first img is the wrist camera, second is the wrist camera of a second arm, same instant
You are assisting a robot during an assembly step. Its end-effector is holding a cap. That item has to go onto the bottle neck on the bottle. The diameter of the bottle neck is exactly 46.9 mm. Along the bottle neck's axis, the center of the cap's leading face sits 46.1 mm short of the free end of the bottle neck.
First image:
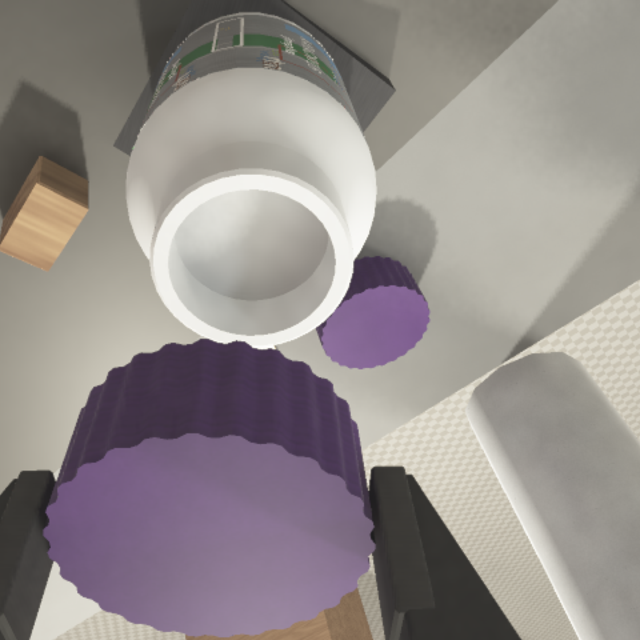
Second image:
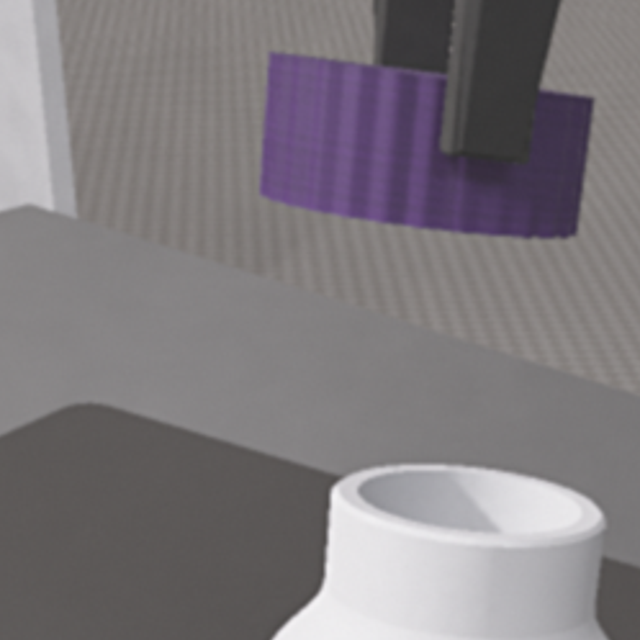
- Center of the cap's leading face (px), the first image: [218, 452]
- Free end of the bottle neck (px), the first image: [252, 268]
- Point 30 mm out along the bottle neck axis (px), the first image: [252, 348]
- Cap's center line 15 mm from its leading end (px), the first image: [213, 518]
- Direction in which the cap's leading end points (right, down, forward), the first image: [0.00, -0.61, 0.79]
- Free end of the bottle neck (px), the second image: [470, 500]
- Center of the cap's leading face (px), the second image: [420, 213]
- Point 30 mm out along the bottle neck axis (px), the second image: [488, 324]
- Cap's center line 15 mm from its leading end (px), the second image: [429, 117]
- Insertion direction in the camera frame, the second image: [-0.12, 0.93, 0.35]
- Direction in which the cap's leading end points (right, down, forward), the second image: [-0.13, 0.94, 0.32]
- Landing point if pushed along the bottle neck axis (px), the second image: [396, 486]
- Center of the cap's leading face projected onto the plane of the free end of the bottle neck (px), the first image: [226, 310]

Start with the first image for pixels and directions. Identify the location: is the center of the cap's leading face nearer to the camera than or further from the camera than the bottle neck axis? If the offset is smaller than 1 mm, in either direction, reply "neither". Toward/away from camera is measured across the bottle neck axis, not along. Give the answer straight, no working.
Further

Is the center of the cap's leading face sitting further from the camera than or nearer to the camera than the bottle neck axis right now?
Further

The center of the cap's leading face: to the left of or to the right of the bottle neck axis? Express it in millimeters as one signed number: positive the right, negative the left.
-6

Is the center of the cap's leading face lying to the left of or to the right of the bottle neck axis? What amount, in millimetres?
6 mm left

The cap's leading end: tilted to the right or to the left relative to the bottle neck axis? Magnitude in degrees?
1° right

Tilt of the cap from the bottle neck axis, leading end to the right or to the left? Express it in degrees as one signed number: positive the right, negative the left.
+1
